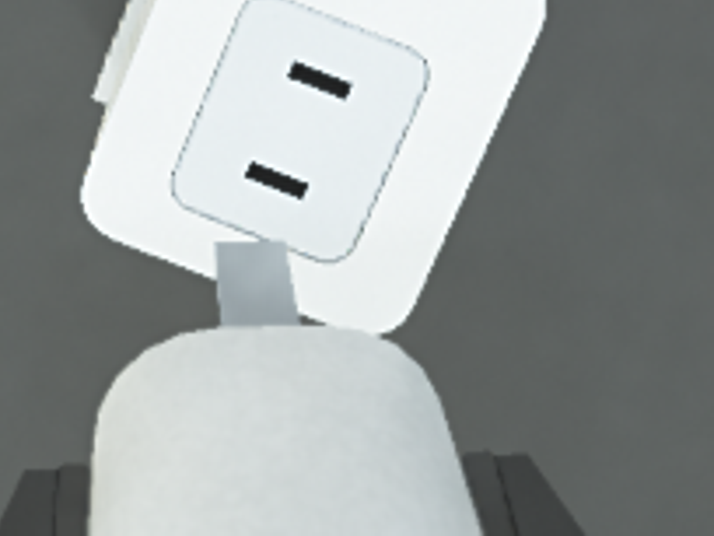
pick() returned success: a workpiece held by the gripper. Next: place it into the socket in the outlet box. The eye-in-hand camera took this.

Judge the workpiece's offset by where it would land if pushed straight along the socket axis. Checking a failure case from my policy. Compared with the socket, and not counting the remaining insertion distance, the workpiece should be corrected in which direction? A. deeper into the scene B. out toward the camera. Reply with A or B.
B
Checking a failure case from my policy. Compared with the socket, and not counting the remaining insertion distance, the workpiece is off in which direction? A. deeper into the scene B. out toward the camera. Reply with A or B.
A
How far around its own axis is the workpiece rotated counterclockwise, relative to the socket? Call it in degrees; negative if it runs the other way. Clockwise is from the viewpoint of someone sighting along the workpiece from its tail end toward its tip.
22
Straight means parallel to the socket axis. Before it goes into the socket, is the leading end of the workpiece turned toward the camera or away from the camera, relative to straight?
toward
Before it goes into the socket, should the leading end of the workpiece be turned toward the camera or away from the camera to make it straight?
away
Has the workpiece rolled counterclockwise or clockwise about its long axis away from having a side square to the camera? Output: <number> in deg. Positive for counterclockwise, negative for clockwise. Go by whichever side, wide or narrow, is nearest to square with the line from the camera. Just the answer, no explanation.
-6
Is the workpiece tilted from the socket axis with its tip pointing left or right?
Left
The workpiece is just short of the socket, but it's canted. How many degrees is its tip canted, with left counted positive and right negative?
+6°
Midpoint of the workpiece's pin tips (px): [249, 310]
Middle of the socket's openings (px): [298, 131]
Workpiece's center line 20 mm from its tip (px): [270, 479]
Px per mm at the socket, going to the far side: 8.6
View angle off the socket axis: 26 degrees
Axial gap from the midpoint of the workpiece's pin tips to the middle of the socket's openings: 27.1 mm
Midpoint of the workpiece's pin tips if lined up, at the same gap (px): [301, 273]
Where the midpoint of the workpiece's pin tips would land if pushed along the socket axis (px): [256, 162]
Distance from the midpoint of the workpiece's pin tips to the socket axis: 6.0 mm
